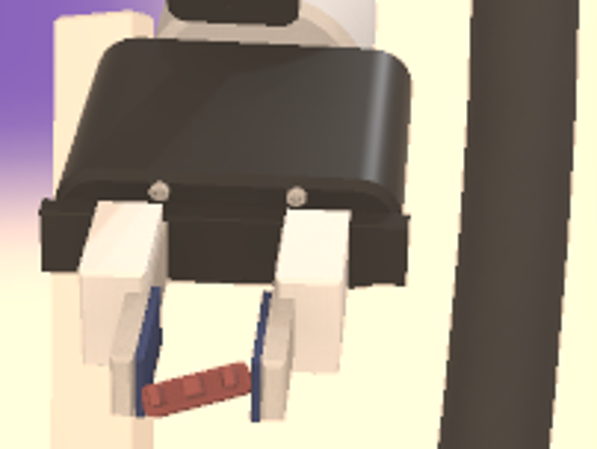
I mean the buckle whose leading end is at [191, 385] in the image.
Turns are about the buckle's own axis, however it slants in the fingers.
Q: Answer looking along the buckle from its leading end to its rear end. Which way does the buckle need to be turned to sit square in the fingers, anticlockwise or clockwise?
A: clockwise
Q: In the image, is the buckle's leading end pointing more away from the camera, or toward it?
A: toward
